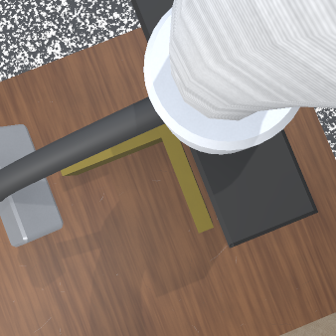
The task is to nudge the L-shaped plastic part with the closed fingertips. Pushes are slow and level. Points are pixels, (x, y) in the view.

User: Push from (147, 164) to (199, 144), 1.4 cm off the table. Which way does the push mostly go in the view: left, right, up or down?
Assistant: right

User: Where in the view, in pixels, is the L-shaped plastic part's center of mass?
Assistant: (151, 162)

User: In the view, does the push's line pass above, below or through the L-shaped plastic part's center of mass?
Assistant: Through it

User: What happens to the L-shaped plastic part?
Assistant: It slides along with almost no turn.
